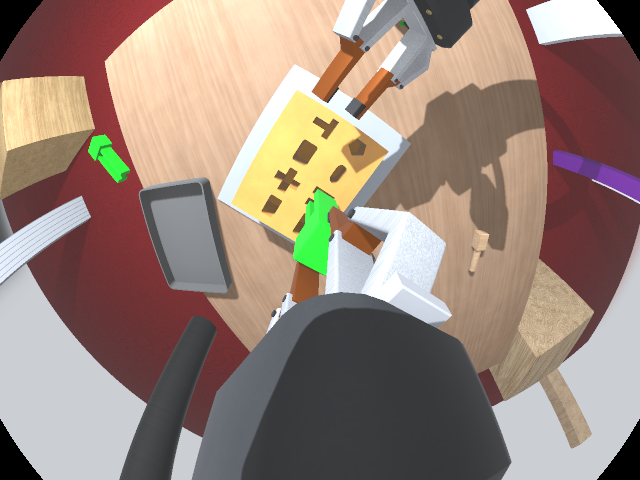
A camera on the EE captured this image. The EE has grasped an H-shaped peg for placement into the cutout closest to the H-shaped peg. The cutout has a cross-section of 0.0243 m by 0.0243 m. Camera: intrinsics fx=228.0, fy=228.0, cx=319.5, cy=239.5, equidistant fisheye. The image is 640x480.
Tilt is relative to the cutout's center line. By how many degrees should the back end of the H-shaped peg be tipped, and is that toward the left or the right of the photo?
3°, toward the left.
